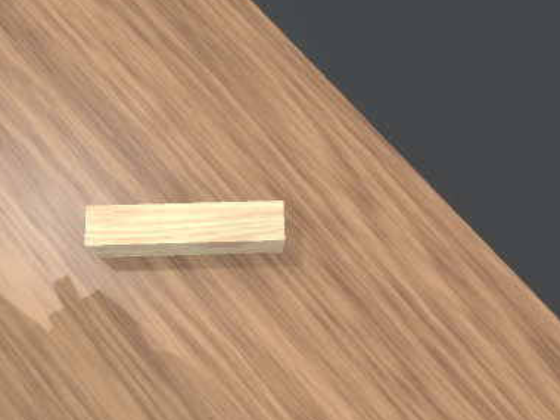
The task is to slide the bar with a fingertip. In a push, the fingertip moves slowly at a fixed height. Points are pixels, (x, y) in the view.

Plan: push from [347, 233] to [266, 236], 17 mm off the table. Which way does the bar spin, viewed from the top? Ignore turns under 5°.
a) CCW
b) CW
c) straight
c
